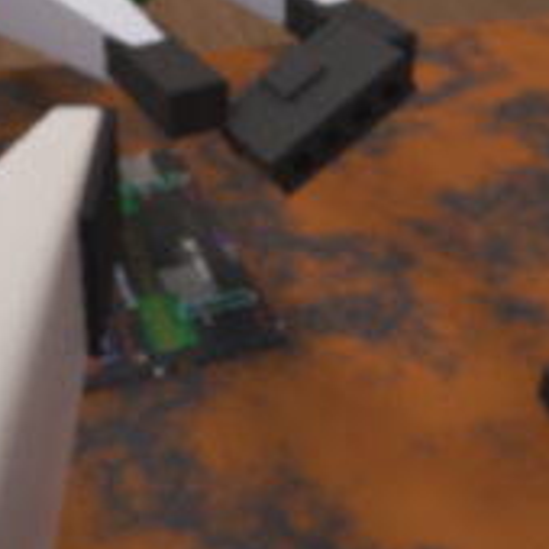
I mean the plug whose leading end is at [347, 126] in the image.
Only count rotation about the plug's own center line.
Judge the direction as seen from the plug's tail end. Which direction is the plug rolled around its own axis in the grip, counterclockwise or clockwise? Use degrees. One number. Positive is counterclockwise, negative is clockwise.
-28.6
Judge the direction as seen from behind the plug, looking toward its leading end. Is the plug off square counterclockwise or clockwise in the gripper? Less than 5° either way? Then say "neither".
Clockwise
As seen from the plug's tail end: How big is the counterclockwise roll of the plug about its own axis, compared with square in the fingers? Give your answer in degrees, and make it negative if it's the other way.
-28.6
